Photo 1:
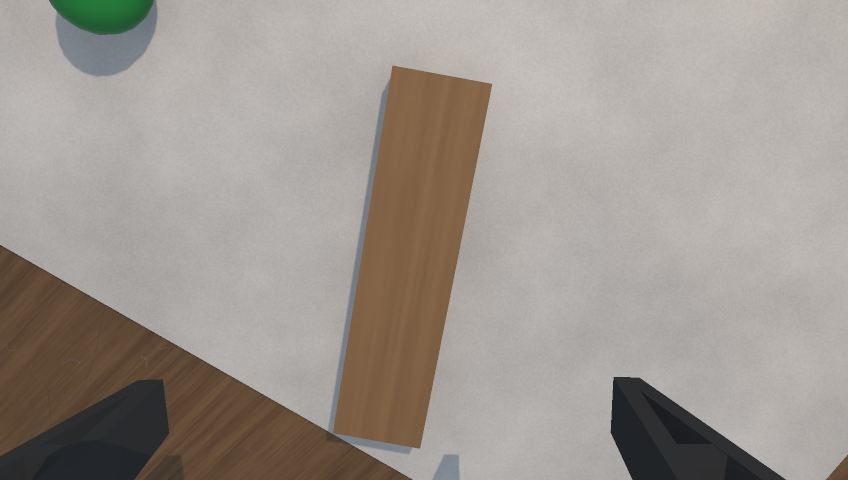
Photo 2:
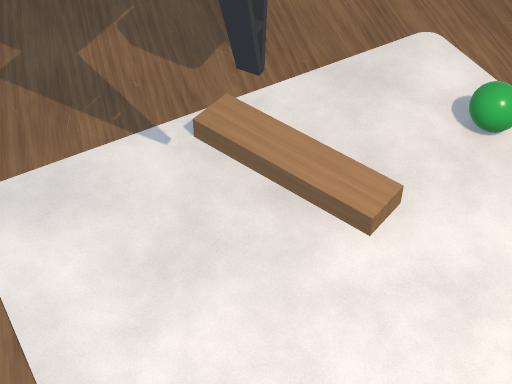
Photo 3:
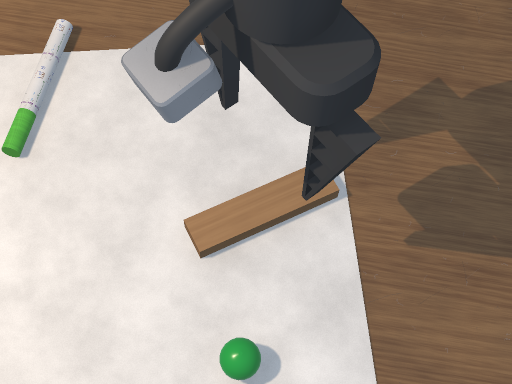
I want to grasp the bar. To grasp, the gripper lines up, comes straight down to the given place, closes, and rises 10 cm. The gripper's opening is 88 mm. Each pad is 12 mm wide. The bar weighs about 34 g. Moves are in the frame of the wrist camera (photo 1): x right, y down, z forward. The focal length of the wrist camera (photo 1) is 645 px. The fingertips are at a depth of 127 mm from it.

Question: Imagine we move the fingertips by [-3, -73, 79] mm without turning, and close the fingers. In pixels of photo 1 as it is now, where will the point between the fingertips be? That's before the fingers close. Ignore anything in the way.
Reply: [392, 113]

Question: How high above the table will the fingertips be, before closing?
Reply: 10 mm

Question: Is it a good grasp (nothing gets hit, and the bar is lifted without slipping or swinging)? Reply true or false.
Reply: true
